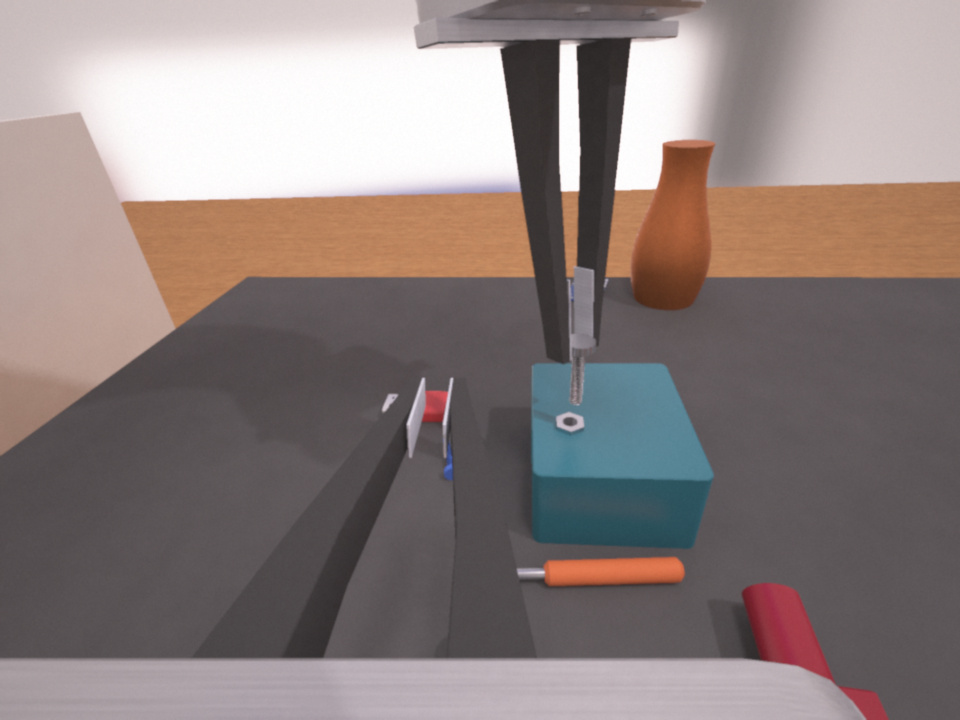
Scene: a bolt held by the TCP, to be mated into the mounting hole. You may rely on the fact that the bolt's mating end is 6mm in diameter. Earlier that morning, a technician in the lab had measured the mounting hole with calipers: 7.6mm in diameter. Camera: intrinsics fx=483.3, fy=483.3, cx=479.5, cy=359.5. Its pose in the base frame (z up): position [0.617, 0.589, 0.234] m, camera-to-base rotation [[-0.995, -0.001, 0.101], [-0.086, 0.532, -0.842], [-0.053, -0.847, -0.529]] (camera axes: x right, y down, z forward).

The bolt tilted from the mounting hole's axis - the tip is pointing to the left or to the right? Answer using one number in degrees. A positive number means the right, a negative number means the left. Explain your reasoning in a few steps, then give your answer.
Tip at (575, 401)
30 mm back along its center line: (579, 348)
If it were straight, that would be at (578, 348)
The difference has a component of 0.4 px to the right
At about 2.24 px/mm, that's 0.4 / 2.24 = 0.2 mm
Its upper end leans asin(0.2 / 30) = 0° that way
=> 0
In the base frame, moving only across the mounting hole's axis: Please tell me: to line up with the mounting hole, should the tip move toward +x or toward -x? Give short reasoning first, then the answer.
Move to the right ≈ -2.0 mm, along [-0.99, 0.11, 0.00]
Move further from the camera ≈ 0.5 mm, along [-0.11, -0.99, 0.00]
x: -2.0 × -0.99 + 0.5 × -0.11 = 1.9 mm
=> +x
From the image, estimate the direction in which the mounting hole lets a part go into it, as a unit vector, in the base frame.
[0.00, 0.00, -1.00]
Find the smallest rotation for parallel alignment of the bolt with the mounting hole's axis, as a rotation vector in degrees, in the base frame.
[0, 0, 0]
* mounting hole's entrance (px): (570, 421)
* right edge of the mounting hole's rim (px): (577, 422)
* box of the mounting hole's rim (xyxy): [562, 416, 577, 426]
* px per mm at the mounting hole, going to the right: 2.0
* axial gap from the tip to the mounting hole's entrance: 13.1 mm
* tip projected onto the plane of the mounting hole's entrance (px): (574, 422)
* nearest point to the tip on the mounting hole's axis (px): (571, 400)
